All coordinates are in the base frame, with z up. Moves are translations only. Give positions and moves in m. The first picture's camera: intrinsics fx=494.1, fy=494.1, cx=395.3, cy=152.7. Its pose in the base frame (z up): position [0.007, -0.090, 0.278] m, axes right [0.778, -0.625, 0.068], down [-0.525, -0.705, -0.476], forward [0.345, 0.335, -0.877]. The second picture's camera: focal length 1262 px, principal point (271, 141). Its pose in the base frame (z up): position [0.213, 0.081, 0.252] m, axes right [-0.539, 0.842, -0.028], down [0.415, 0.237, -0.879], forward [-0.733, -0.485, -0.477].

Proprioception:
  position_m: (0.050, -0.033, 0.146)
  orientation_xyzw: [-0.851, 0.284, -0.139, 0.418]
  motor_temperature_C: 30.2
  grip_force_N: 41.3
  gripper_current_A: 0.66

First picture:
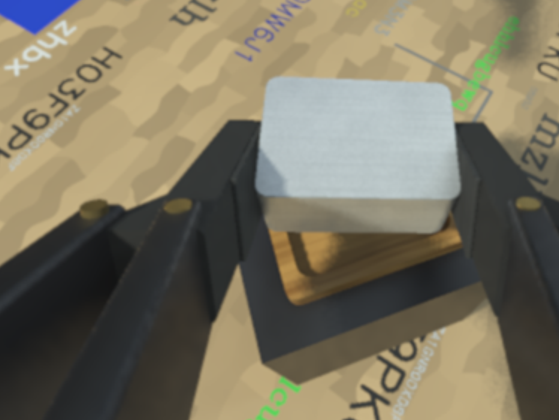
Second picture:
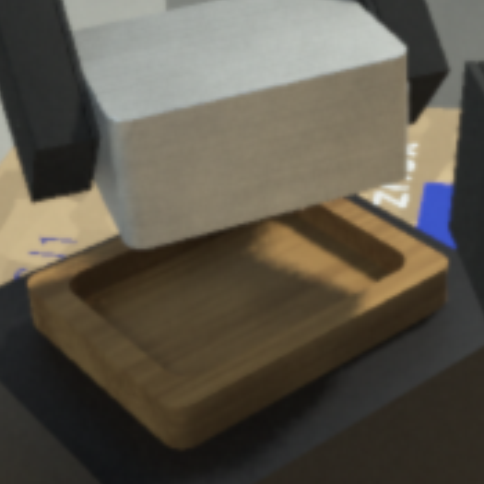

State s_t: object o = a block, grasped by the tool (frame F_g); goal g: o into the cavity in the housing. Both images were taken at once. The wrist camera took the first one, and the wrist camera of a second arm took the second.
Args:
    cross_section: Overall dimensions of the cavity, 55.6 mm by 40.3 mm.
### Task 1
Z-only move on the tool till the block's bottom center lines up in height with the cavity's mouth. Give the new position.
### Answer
(0.050, -0.033, 0.123)
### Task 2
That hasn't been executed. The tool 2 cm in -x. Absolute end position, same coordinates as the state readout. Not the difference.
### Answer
(0.030, -0.033, 0.146)
